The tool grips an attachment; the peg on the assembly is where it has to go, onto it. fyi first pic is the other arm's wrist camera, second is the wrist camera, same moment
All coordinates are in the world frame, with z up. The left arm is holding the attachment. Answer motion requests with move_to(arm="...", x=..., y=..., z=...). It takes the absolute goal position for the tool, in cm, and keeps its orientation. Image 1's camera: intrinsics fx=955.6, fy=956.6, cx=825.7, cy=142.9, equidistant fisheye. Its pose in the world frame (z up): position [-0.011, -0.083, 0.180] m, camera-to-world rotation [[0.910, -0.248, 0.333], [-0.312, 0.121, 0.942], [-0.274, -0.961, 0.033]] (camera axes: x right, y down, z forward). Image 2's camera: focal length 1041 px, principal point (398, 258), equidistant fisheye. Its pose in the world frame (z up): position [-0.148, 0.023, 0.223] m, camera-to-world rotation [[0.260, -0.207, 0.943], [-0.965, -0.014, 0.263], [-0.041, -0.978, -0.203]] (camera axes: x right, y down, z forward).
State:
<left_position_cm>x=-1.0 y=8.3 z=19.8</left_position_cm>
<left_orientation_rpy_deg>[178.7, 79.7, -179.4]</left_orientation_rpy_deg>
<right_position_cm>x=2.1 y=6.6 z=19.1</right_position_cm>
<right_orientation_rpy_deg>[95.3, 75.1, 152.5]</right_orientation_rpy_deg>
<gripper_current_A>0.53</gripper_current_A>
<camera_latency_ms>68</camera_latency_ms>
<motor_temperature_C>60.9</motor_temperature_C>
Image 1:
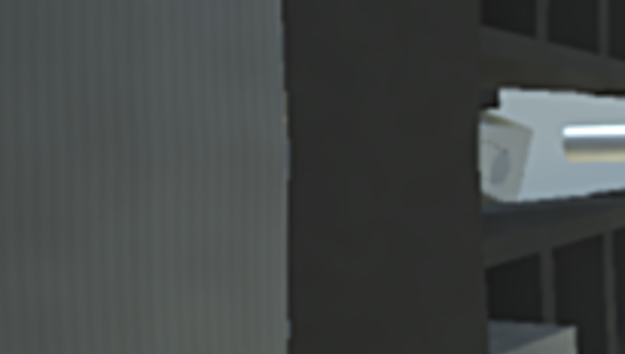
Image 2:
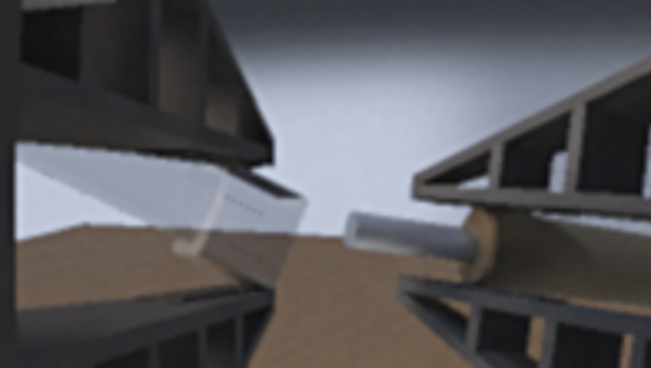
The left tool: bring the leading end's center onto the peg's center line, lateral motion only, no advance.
move_to(arm="left", x=-0.7, y=8.5, z=20.1)
